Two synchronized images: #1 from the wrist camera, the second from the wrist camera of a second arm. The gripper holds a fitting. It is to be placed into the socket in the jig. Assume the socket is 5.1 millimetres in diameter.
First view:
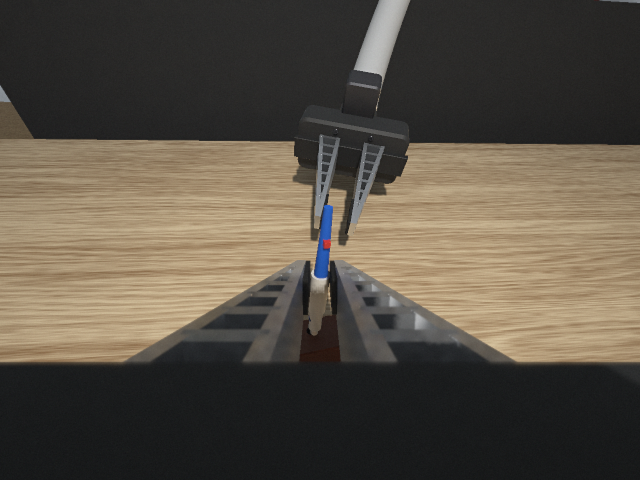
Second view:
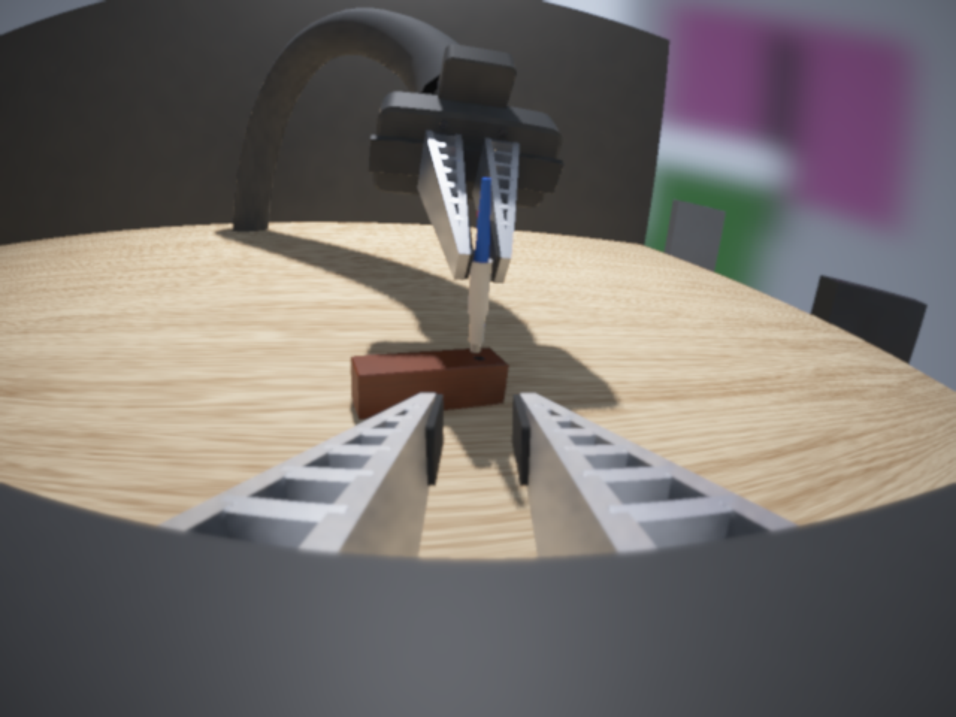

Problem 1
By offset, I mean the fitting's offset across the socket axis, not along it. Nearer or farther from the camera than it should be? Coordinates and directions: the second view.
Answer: farther
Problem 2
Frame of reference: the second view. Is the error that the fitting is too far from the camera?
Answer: Yes
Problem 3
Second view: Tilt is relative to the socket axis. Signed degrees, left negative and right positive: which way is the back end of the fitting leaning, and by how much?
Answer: -1.9°
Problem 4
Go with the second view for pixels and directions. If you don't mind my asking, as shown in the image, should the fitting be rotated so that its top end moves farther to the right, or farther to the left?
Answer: Its top end should move 1.9° farther to the right.
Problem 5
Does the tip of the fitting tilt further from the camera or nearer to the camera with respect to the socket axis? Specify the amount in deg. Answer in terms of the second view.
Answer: 5.7° further
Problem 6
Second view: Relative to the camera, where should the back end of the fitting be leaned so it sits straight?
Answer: Away from the camera
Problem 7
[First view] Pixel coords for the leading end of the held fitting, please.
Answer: (314, 332)
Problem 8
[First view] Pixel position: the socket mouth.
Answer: (311, 330)
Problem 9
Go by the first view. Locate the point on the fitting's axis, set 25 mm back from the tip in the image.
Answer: (317, 300)
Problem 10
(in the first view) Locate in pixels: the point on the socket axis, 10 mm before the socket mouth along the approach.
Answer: (311, 320)
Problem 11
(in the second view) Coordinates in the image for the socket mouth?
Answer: (479, 358)
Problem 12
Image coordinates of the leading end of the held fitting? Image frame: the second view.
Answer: (475, 350)
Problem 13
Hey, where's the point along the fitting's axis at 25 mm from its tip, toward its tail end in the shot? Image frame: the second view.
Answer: (478, 299)
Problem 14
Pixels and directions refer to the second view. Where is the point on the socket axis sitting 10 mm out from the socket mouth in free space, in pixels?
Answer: (481, 337)
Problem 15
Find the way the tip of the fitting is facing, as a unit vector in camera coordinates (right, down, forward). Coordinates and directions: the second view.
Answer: [-0.06, 0.88, 0.48]
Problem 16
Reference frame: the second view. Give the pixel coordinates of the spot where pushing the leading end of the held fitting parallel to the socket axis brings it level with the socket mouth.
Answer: (474, 355)
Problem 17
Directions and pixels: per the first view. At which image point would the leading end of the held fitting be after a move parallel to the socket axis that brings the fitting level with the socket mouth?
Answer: (314, 334)
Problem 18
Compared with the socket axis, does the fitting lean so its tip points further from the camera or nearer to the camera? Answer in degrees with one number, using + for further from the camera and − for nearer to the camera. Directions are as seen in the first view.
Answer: -5.2
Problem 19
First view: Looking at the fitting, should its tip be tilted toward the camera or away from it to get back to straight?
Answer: away
